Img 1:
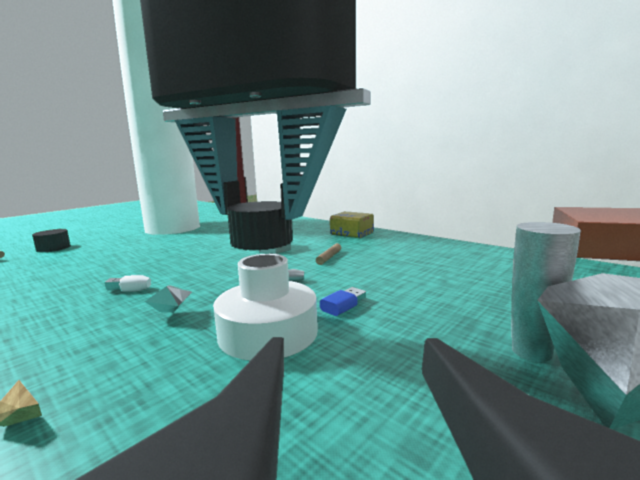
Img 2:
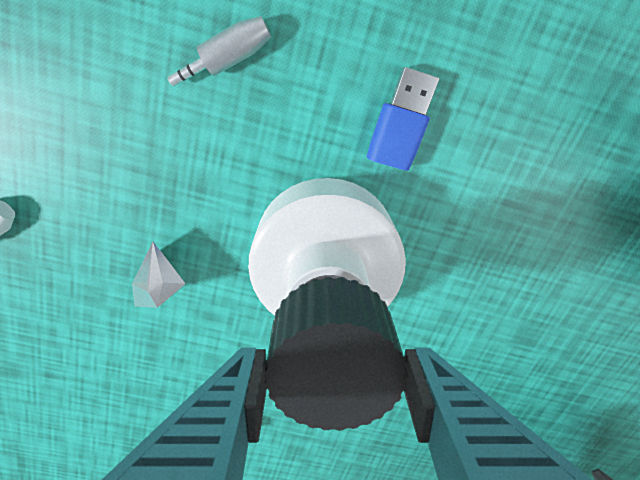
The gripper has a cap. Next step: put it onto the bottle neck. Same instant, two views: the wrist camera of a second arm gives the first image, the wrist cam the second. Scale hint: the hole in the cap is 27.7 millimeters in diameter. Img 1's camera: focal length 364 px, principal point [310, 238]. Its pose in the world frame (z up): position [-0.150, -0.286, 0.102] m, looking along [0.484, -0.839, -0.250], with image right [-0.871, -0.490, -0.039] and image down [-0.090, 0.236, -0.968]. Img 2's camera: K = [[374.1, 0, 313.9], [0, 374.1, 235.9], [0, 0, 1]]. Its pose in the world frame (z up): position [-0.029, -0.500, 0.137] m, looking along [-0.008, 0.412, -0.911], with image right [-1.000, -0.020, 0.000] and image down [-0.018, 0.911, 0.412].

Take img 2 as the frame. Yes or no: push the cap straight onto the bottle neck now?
Yes. It's lined up and straight, so guide it straight on.
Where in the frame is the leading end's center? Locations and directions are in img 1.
[262, 241]
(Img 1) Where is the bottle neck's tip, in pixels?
[262, 260]
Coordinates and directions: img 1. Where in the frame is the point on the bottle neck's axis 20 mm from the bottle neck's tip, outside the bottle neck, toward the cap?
[260, 224]
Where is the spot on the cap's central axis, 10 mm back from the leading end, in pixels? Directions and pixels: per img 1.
[260, 223]
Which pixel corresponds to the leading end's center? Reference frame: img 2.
[332, 328]
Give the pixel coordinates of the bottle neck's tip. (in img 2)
[329, 306]
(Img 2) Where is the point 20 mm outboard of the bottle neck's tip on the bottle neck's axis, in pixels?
[332, 351]
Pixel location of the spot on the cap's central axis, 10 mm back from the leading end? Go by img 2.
[334, 353]
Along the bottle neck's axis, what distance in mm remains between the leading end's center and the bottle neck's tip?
11 mm
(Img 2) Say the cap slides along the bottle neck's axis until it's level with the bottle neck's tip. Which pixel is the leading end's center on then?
[330, 306]
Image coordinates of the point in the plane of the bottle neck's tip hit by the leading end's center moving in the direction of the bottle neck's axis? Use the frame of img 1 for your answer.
[263, 260]
